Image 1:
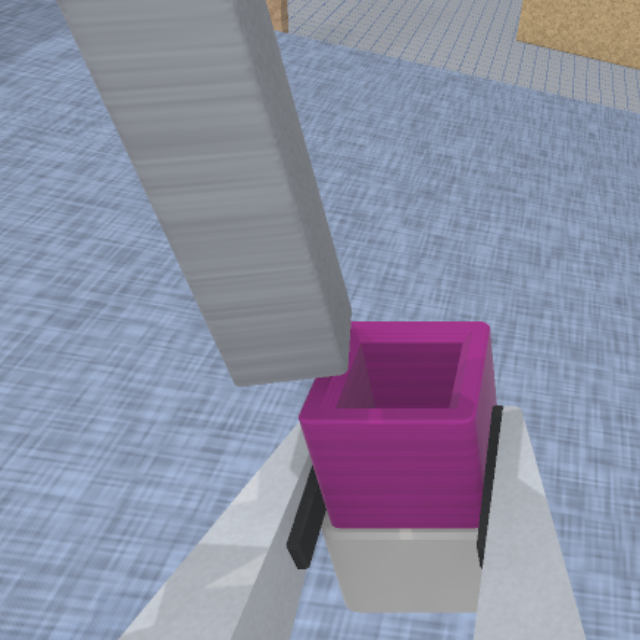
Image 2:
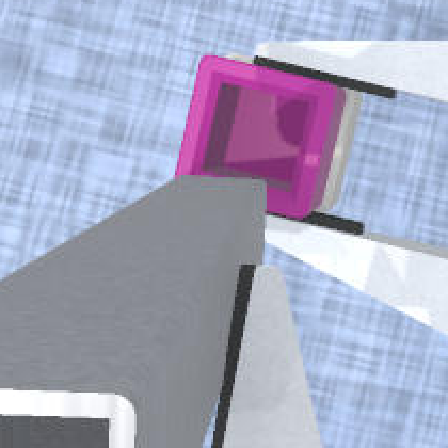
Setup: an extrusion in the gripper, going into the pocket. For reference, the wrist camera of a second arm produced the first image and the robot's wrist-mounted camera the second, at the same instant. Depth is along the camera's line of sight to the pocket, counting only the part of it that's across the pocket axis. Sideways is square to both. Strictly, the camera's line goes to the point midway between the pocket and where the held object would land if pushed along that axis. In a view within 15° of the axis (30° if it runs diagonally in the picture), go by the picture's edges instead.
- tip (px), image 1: [295, 343]
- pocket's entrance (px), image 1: [401, 366]
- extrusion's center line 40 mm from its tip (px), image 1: [193, 60]
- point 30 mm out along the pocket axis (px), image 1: [363, 163]
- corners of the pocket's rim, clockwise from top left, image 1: [359, 334], [461, 334], [447, 401], [332, 401]
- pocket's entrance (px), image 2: [253, 137]
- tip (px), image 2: [219, 222]
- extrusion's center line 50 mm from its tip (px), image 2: [182, 270]
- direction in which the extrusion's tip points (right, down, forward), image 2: [-0.08, -0.11, 0.99]
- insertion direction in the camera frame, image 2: [0.03, -0.09, 1.00]
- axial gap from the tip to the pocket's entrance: 2.5 mm
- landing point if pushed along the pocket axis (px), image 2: [222, 220]
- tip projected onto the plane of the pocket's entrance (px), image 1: [299, 357]
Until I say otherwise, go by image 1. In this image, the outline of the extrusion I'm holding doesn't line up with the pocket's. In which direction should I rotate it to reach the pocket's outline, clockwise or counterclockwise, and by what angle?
Clockwise, 10°.
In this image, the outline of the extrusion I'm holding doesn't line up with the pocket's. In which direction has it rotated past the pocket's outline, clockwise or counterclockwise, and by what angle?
Counterclockwise, 10°.
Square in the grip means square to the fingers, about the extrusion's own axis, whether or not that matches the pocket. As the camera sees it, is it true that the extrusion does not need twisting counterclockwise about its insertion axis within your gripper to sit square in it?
No
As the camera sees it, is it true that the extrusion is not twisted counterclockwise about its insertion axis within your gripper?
Yes
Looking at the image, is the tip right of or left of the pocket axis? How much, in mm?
left, 13.2 mm
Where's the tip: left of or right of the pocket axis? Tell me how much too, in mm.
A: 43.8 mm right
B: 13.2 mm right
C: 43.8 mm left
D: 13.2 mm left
D
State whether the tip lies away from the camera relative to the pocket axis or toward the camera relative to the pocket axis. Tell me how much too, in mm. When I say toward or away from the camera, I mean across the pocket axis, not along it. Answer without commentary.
away, 7.2 mm
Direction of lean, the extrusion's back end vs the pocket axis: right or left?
left
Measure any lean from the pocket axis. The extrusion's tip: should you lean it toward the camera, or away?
toward
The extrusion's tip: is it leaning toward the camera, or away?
away
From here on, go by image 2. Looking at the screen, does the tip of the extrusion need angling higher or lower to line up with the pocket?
Lower
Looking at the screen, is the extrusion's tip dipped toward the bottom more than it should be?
No
